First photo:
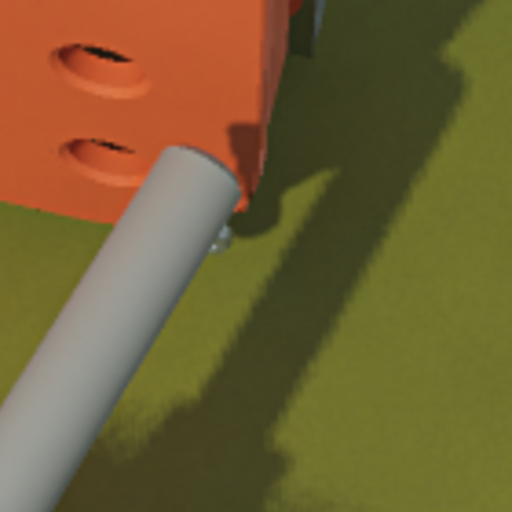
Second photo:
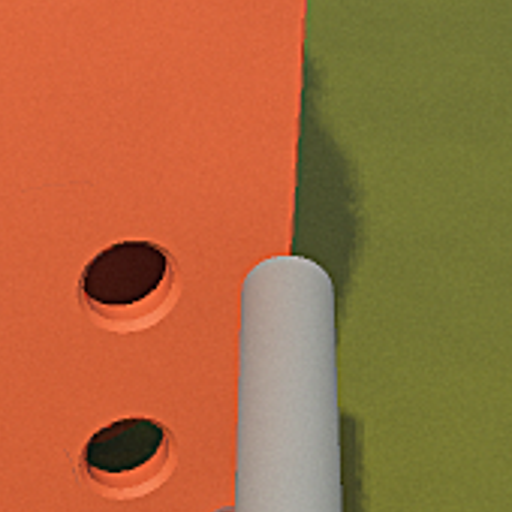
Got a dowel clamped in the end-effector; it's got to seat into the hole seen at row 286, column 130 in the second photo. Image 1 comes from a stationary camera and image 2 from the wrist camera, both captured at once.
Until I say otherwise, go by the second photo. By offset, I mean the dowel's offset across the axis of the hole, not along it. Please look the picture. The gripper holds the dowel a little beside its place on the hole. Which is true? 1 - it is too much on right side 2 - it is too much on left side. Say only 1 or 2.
1

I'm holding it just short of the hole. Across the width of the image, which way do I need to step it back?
To the left.

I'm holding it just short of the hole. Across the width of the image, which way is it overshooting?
To the right.

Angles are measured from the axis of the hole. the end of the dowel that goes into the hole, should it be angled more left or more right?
left

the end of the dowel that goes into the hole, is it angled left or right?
right

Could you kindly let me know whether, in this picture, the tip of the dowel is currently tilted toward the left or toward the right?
The tip is tilted toward the right.
